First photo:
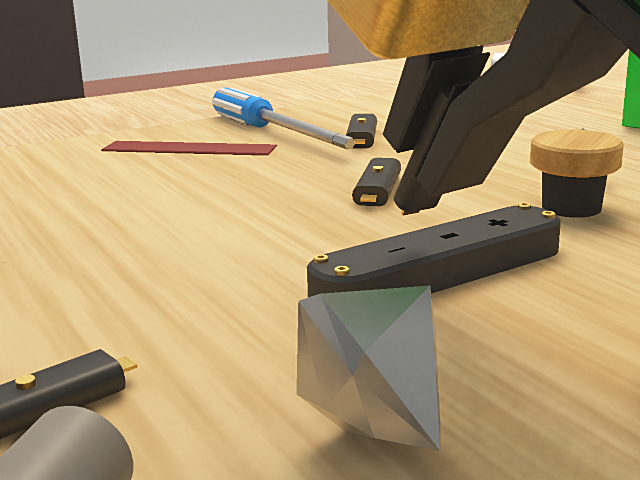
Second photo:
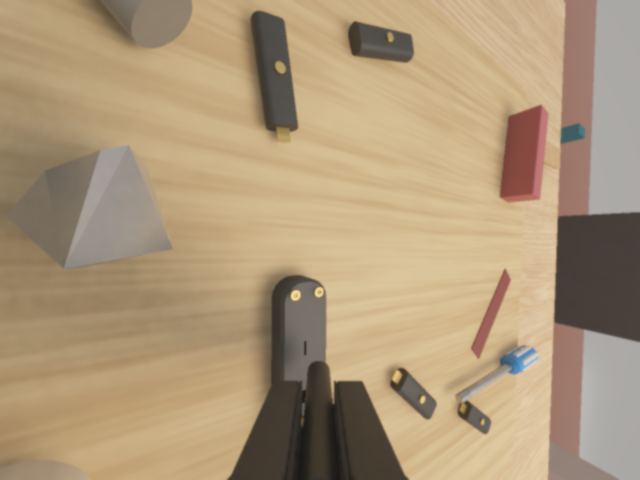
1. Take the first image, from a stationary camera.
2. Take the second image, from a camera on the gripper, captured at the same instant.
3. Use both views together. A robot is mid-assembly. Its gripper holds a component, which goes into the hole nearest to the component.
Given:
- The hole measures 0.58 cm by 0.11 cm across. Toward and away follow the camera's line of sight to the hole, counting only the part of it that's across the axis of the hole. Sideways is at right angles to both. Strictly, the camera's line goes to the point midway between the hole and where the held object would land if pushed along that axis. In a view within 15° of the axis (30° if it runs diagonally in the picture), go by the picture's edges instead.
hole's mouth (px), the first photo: (396, 249)
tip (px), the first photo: (409, 213)
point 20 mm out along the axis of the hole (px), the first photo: (397, 182)
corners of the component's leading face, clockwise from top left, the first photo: (400, 213), (417, 210), (418, 212), (402, 215)
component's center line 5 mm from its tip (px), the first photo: (415, 201)
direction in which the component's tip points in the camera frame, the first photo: [-0.23, 0.65, 0.72]
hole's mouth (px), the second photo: (305, 348)
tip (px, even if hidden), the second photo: (318, 371)
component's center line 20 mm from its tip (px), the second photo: (318, 412)
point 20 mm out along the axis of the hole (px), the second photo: (334, 373)
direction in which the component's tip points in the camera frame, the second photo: [0.00, 0.00, 1.00]
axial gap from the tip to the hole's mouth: 10.2 mm
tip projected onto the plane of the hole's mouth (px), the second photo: (304, 359)
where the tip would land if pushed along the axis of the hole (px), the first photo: (409, 246)

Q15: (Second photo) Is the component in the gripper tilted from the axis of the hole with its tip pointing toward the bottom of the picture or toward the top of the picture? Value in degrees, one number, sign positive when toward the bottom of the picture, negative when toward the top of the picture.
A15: -21

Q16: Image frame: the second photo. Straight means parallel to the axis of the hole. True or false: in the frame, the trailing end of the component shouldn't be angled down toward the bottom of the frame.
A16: True

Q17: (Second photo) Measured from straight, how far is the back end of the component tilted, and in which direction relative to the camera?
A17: 23°, toward the camera

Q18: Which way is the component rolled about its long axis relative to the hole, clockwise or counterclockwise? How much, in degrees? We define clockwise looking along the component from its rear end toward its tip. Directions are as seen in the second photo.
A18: 5 deg clockwise

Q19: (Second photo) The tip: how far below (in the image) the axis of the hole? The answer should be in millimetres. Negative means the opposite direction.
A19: 3.1

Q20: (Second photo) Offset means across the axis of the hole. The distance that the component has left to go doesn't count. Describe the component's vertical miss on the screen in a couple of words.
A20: Too far down

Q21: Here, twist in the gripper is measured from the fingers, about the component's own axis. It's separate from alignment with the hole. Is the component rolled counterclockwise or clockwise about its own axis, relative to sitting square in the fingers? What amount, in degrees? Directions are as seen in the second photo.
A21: 5 deg clockwise

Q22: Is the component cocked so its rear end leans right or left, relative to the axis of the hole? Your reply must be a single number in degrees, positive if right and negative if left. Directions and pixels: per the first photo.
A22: 17

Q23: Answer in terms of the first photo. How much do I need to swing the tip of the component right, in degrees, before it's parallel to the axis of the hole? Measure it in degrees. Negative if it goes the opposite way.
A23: 17
